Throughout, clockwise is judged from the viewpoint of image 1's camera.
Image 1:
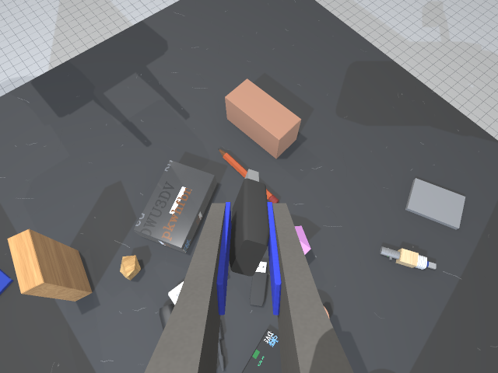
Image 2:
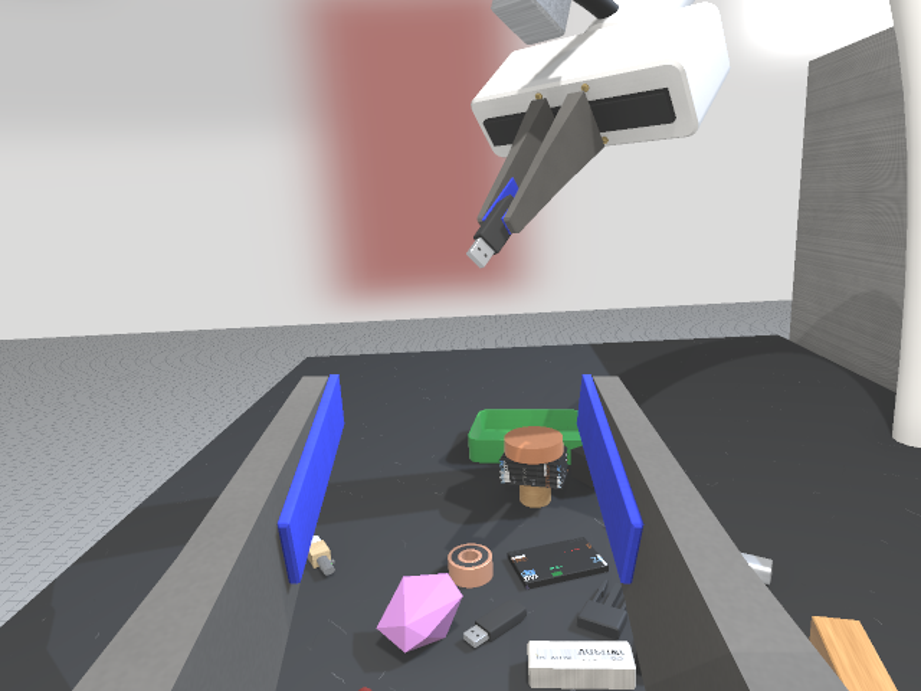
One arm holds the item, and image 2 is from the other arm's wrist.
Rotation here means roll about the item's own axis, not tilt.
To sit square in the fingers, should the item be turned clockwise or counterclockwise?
Counterclockwise
